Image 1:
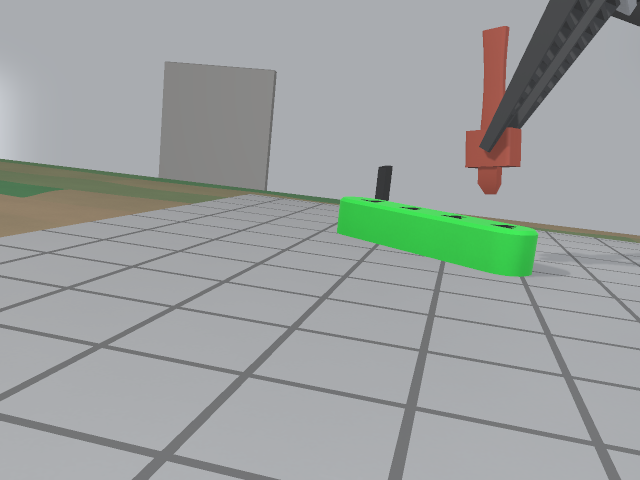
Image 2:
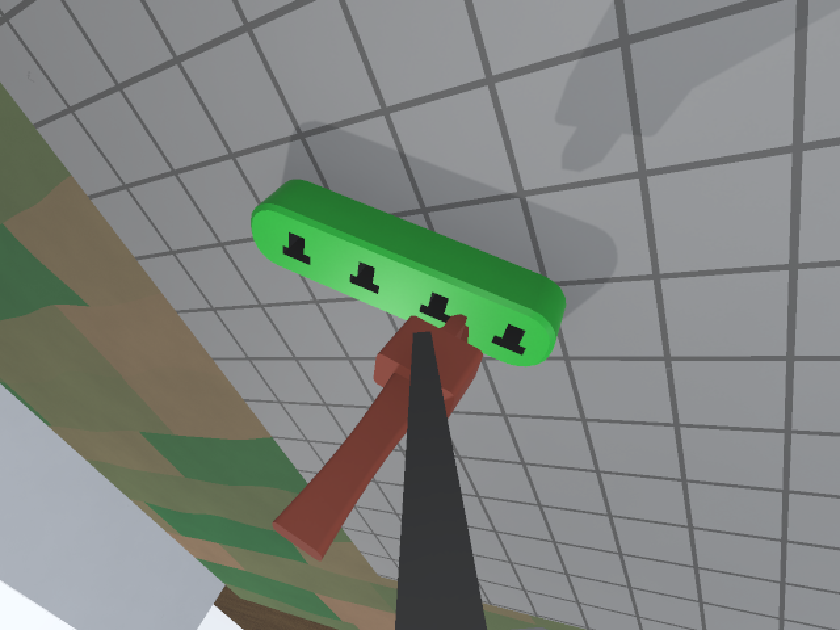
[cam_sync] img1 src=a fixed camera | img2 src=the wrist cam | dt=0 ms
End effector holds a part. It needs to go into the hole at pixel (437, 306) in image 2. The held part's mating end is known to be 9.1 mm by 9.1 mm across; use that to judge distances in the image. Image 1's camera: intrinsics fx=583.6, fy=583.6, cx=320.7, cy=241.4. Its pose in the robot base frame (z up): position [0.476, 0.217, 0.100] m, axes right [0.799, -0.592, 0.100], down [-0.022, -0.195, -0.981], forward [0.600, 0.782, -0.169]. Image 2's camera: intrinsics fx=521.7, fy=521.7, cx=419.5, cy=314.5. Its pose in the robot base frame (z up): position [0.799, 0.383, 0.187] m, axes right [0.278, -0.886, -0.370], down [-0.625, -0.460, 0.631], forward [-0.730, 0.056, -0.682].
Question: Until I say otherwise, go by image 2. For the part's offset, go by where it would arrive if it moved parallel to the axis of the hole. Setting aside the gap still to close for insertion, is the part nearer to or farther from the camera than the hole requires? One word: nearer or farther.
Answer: nearer

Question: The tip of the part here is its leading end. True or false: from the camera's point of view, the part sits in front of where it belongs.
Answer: True

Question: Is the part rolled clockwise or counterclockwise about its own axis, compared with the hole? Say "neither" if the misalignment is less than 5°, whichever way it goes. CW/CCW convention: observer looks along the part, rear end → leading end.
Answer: neither

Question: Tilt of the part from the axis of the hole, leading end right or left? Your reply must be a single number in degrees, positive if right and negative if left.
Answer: 8
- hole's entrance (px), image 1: (456, 216)
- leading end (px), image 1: (491, 194)
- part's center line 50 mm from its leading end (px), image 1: (494, 80)
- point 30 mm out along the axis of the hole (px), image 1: (465, 149)
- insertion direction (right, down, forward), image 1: [-0.10, 0.98, 0.17]
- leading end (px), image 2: (462, 320)
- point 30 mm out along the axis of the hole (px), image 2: (398, 374)
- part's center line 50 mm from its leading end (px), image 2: (362, 454)
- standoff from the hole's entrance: 11.6 mm
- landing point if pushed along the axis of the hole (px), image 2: (474, 295)
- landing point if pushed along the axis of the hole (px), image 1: (487, 219)
